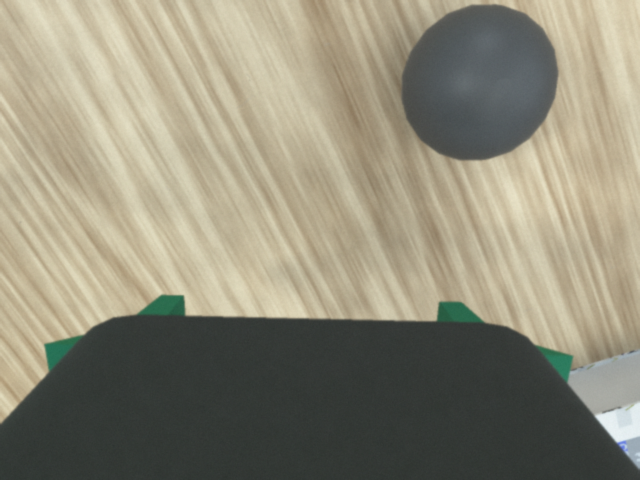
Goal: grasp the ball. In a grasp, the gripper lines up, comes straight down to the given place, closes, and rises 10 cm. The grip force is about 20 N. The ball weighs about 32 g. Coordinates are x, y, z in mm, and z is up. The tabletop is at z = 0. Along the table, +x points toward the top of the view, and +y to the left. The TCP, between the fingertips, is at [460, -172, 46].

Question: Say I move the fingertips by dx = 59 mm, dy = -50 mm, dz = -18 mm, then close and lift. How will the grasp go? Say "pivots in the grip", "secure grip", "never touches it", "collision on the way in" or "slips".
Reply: secure grip

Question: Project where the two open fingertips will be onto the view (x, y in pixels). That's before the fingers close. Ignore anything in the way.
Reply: [344, 110] and [597, 117]

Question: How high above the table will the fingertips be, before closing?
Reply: 28 mm
